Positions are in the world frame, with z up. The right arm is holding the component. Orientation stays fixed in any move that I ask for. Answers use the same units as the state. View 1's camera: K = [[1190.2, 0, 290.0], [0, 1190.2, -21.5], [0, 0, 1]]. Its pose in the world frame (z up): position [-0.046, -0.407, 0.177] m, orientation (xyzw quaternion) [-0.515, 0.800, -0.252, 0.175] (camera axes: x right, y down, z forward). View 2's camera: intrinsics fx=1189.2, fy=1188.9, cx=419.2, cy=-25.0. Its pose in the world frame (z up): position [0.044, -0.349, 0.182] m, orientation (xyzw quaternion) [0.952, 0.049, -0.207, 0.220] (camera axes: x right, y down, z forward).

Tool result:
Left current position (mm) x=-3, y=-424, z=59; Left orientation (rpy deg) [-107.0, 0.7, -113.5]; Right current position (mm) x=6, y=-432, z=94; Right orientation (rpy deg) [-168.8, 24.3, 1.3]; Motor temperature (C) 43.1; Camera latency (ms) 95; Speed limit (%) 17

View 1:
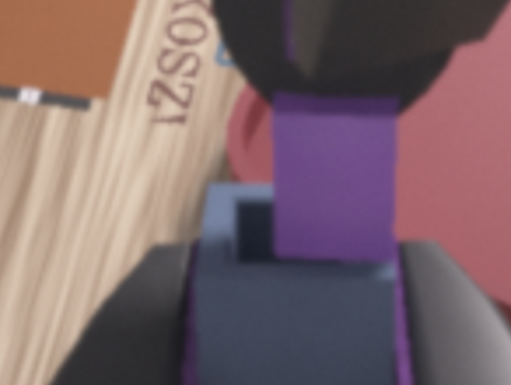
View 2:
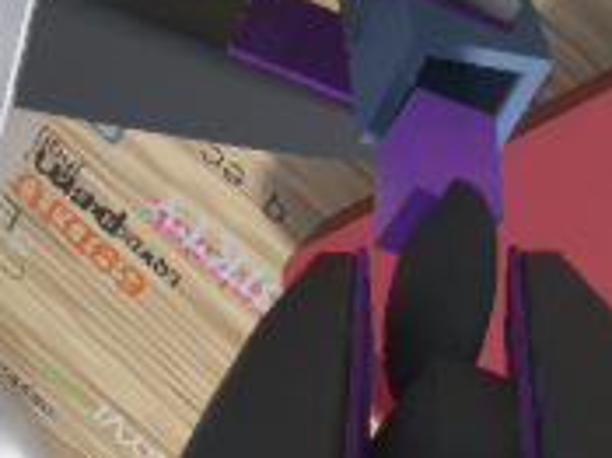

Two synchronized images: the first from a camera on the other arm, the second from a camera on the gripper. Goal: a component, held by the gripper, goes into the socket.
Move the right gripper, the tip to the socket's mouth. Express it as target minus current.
x=2, y=4, z=-2
